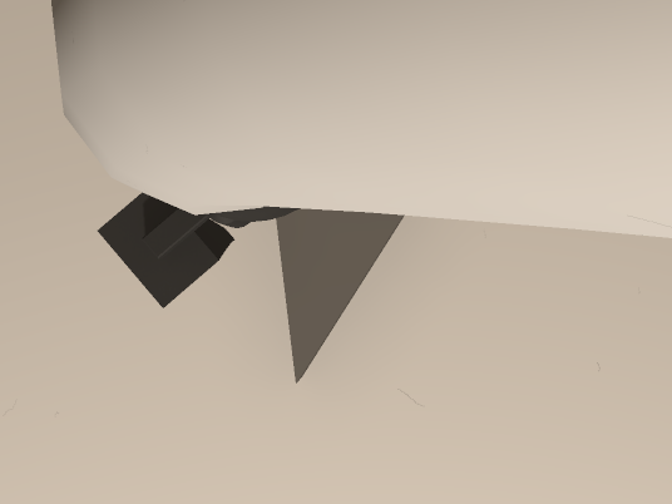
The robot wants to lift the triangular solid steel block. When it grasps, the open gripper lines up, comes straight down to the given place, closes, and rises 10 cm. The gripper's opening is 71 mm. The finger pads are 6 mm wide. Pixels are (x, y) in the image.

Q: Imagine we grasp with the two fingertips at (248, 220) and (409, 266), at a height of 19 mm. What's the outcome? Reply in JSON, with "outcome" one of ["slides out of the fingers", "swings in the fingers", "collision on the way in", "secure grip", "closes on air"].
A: {"outcome": "secure grip"}
